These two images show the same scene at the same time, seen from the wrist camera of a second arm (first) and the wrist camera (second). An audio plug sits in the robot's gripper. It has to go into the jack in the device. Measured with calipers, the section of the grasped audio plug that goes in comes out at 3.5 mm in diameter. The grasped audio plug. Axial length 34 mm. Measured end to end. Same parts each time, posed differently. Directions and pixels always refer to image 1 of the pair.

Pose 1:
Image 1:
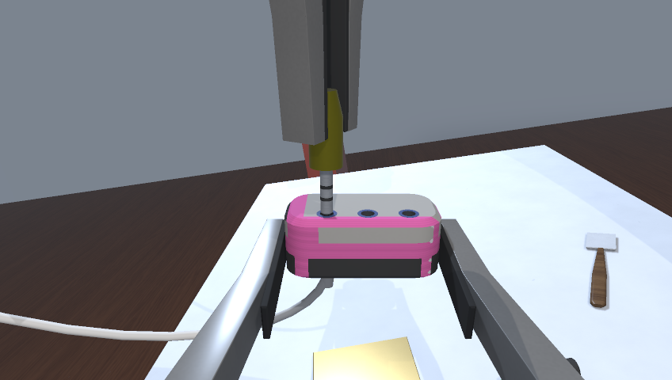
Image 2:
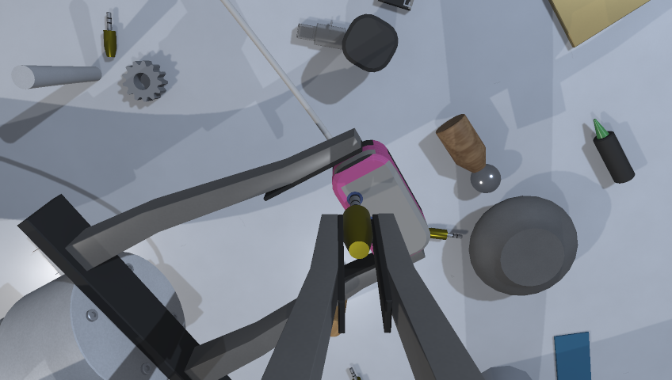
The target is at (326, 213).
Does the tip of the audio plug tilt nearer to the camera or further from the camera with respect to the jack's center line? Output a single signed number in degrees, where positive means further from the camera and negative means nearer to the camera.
0
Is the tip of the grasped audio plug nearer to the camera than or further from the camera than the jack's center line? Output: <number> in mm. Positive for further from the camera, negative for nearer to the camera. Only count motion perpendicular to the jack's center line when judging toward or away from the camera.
0
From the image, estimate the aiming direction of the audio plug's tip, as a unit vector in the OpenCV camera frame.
[0.00, 0.94, 0.34]

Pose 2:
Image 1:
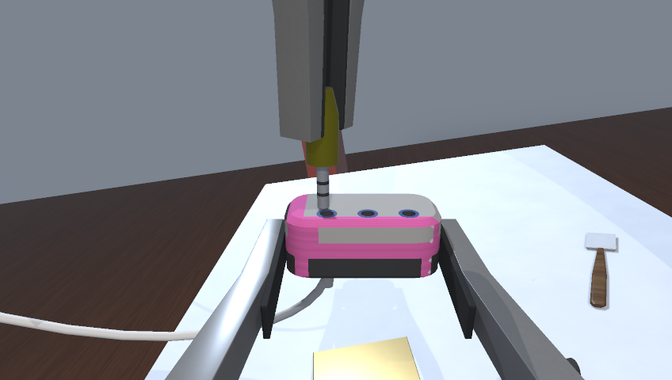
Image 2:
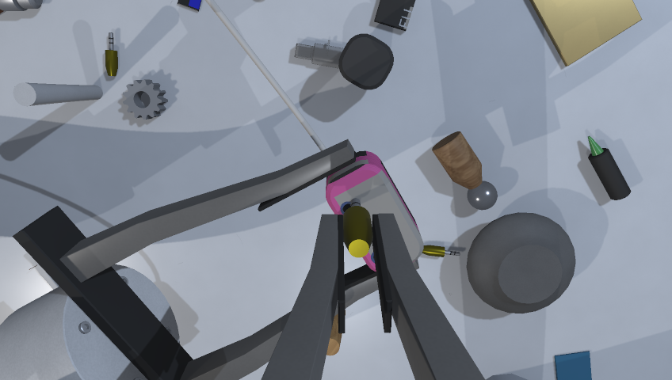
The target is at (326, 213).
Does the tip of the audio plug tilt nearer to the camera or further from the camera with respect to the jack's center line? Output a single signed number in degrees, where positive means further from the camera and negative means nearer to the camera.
0
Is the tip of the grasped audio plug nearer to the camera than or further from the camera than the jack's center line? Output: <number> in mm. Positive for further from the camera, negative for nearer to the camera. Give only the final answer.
4
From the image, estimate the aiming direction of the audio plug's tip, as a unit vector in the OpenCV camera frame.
[0.00, 0.94, 0.35]

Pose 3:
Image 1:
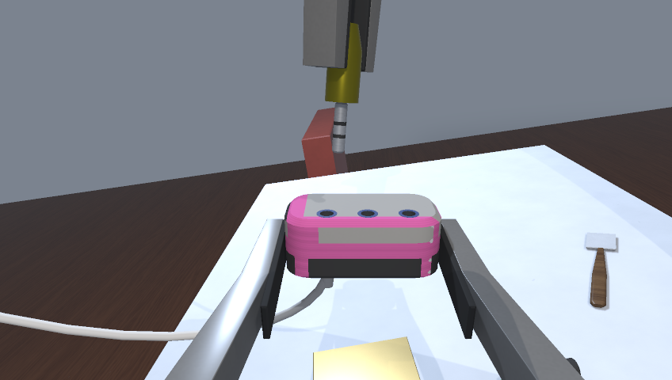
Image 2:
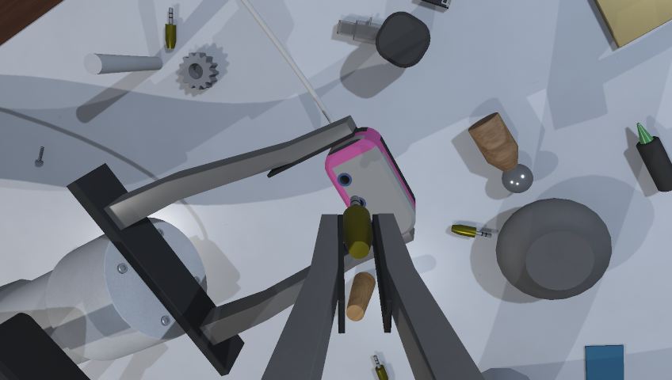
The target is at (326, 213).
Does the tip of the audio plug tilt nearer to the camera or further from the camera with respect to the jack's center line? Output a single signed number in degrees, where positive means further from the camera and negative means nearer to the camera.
-8
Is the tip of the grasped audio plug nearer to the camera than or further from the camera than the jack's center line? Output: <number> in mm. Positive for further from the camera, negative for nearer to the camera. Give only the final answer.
5
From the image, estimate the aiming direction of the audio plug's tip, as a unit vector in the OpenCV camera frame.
[-0.07, 0.97, 0.21]

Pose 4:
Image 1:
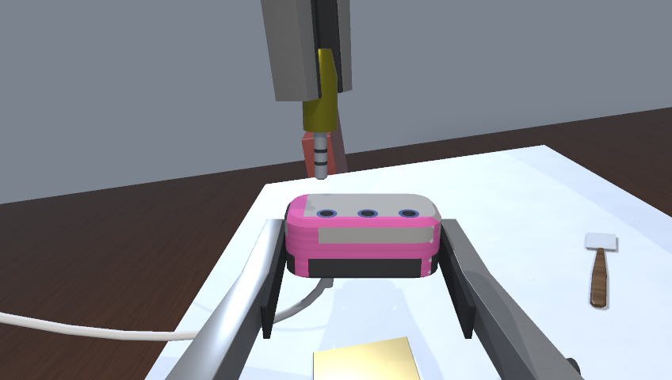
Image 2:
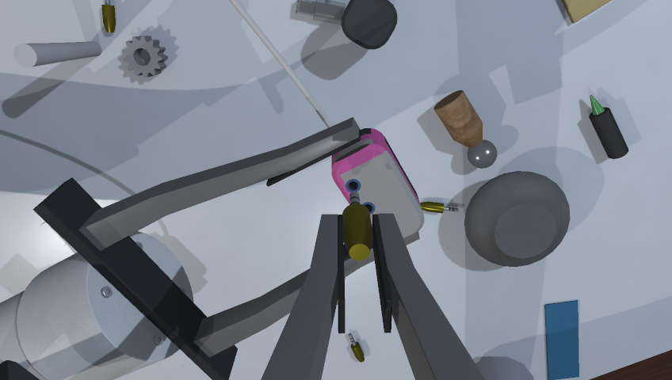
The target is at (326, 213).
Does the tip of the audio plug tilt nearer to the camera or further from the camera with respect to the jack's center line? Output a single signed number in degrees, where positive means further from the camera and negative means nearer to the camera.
-1
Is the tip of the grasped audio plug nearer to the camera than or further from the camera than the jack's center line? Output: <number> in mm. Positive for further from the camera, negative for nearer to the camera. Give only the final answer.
1
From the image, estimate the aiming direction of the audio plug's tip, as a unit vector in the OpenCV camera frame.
[0.00, 0.94, 0.33]

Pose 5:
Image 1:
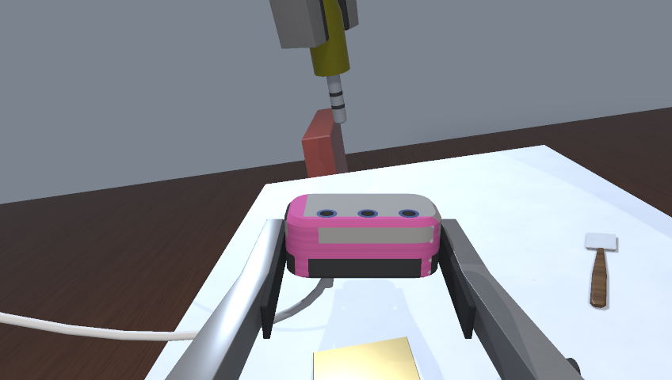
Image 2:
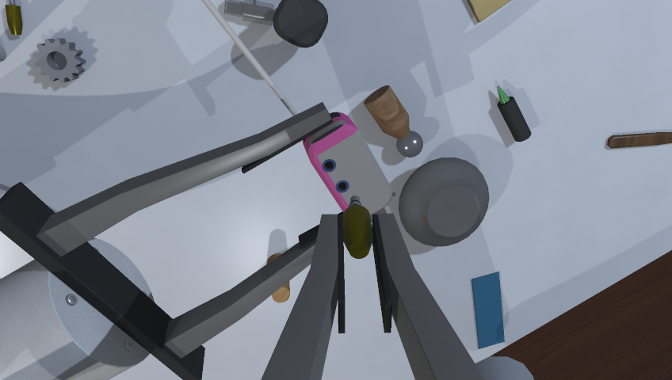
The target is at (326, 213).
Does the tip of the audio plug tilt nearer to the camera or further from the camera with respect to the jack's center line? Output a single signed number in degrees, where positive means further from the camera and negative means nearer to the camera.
9
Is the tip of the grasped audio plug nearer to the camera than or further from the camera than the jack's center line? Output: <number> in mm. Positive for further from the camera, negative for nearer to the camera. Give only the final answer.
3
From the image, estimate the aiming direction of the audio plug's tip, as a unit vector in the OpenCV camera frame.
[0.15, 0.86, 0.48]

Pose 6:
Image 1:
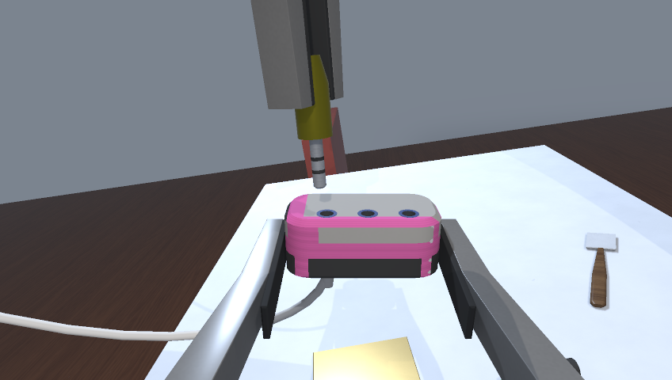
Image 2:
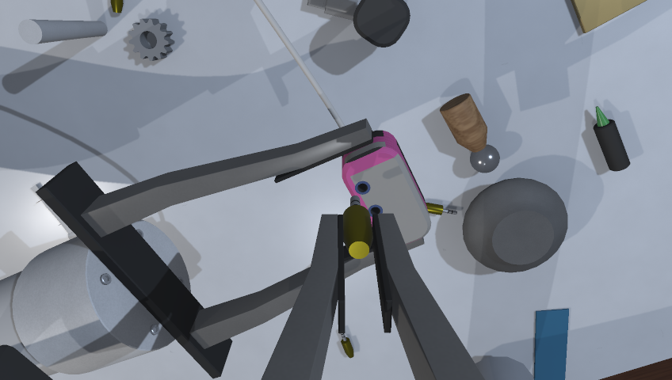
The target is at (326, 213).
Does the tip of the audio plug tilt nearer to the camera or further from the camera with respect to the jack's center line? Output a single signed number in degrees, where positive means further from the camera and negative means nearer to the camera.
-3
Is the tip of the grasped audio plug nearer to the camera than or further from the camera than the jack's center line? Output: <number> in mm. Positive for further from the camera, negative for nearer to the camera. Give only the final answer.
-3
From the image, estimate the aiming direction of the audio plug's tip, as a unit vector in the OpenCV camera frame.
[0.08, 0.96, 0.29]
